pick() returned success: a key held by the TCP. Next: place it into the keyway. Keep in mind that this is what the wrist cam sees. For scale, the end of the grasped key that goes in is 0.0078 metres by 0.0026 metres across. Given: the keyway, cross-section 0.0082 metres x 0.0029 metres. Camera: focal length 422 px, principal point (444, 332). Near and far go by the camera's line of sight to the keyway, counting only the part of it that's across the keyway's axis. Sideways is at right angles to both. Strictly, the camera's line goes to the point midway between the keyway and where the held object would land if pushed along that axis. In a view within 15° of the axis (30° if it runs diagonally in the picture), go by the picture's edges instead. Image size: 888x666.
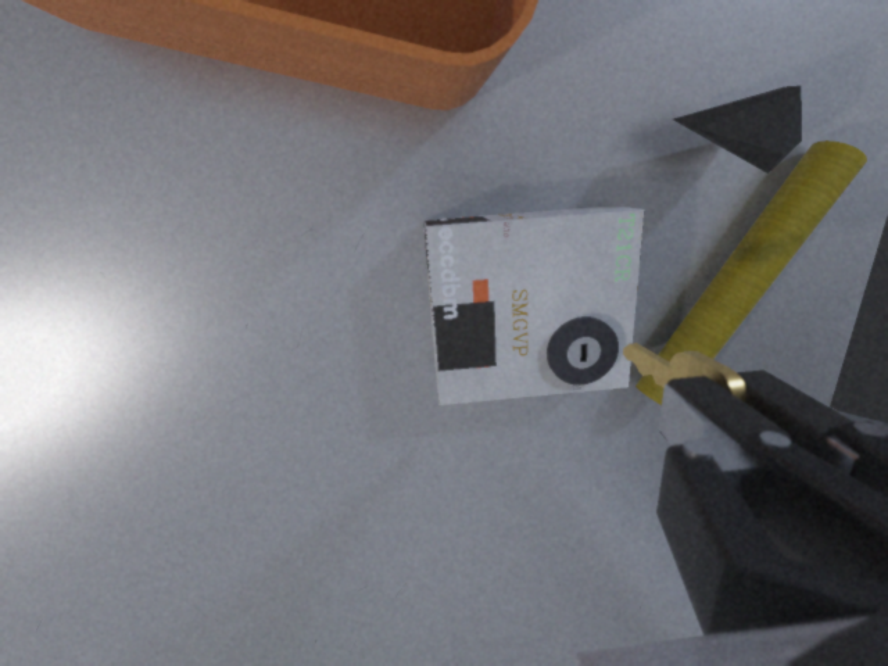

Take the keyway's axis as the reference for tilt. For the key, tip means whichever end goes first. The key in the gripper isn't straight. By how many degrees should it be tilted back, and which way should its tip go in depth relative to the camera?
5°, tip away from the camera

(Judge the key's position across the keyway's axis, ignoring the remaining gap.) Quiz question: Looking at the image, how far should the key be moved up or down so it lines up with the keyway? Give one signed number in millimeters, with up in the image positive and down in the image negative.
-10.9 mm

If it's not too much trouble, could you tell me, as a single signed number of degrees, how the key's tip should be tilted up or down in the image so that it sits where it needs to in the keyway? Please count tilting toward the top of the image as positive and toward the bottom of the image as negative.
+4°
